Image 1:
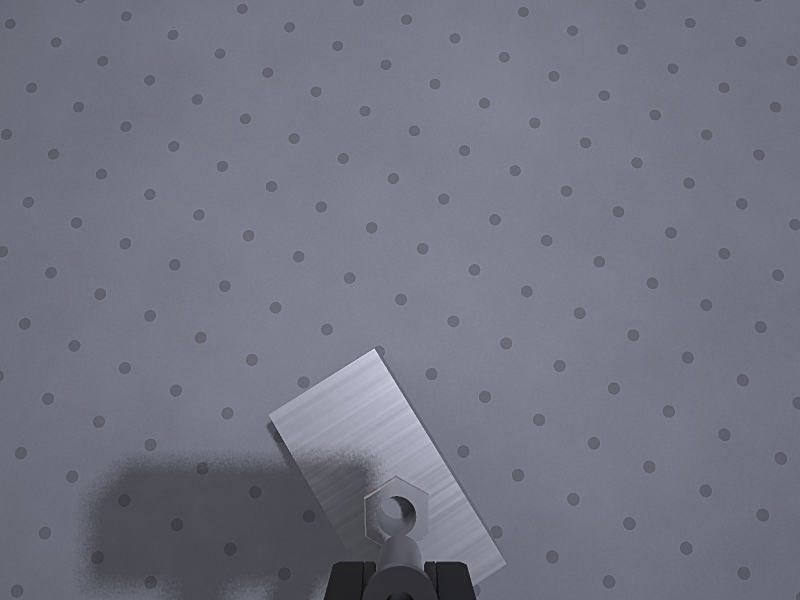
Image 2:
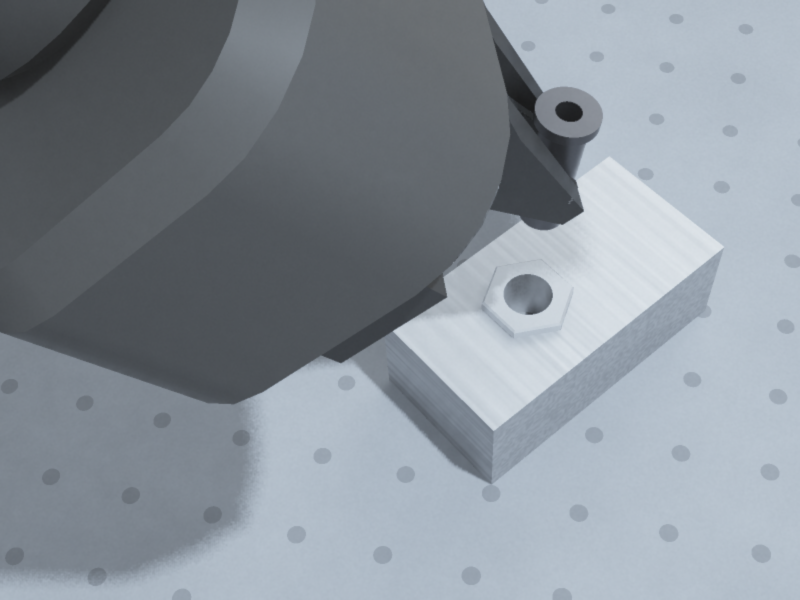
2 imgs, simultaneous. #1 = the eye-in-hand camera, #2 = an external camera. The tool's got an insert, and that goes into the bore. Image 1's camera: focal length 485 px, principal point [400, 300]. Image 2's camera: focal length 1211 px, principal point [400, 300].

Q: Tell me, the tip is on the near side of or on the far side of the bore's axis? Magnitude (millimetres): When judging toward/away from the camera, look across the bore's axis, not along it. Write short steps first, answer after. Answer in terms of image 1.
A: Image 1: tip at [399, 557], bore at [396, 516]
Image 2: tip at [541, 212], bore at [528, 294]
Let g be the gap along the axis, d the offset away from image 1's camera, and s the offset to the right in image 1
s ≈ 1.0 mm
In image 1 it looks 7.1 mm out along the axis: 0.3 g + 0.96 d - 0.01 s = 7.1
In image 2 it looks 14.6 mm out along the axis: 0.56 g - 0.19 d - 0.81 s = 14.6
Solving: g = 27.2 mm, d = -1.1 mm
Answer: 1.1 mm to the near side
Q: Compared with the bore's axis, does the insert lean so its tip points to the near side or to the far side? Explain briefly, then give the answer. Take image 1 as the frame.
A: If it were straight, the insert would be seen about 21° from end-on
It's seen about 14° from end-on
Its back end leans 21 - 14 = 7° to the near side, so its tip points to the far side
Answer: far side
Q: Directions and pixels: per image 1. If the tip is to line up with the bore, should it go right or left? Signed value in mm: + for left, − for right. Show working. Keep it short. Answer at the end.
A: Tip at [399, 557], bore at [396, 516]
Gap along the axis ≈ 27.3 mm
Pushed straight in, it lands at [400, 512]
Its miss has a component of 4.0 px right
Scale that way ≈ 4.04 px/mm
Offset = 4.0 / 4.04 = 1.0 mm
Answer: 1.0
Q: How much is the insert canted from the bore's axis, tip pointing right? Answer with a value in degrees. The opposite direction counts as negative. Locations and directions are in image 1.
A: 0
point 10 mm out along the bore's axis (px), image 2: [530, 264]
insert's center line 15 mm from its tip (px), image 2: [556, 156]
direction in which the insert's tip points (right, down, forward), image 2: [-0.08, 0.56, 0.83]
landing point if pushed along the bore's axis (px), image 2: [533, 297]
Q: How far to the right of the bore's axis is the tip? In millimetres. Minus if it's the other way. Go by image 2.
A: 1.2
